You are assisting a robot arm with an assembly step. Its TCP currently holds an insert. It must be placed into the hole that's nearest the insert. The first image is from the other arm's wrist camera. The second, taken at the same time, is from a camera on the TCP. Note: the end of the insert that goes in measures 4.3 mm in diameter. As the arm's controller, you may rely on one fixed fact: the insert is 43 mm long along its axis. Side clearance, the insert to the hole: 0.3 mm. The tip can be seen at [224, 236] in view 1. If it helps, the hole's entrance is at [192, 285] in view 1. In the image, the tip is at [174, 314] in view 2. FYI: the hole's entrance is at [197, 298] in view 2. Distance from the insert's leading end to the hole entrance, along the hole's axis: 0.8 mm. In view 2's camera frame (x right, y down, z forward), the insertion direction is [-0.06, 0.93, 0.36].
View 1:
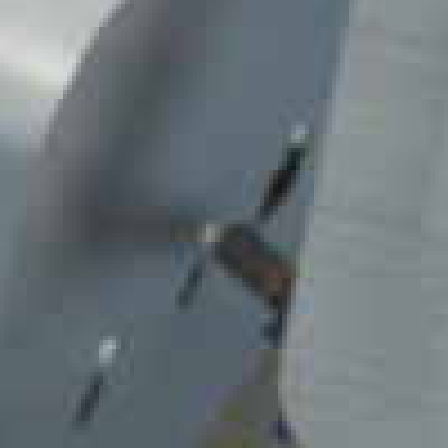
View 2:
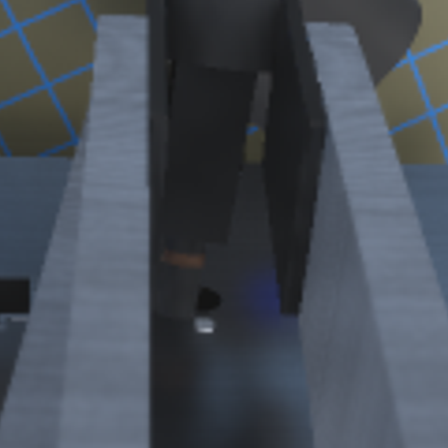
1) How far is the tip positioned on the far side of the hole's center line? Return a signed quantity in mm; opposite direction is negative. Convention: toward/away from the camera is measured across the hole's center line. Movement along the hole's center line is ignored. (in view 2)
-5
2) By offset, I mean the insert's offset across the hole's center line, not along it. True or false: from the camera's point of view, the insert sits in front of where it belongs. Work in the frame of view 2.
True
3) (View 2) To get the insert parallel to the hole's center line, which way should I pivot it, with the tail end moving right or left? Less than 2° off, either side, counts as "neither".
left
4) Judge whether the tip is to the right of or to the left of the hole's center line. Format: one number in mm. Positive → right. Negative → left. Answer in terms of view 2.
-2
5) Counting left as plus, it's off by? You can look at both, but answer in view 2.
2 mm
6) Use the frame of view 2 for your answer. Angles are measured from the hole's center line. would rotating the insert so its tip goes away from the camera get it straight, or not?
yes
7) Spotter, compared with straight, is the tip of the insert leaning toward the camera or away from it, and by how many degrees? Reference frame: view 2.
Toward the camera, 19°
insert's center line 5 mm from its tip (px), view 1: [265, 272]
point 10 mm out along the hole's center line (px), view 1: [293, 325]
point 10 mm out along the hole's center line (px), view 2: [206, 218]
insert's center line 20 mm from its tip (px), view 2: [204, 126]
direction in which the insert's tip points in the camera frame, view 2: [-0.15, 0.99, 0.04]
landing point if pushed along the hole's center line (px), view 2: [173, 320]
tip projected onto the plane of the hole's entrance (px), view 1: [216, 233]
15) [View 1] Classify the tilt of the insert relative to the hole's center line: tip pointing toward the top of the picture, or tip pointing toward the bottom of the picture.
up
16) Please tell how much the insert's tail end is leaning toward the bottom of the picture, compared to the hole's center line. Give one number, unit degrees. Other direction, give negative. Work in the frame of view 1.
19
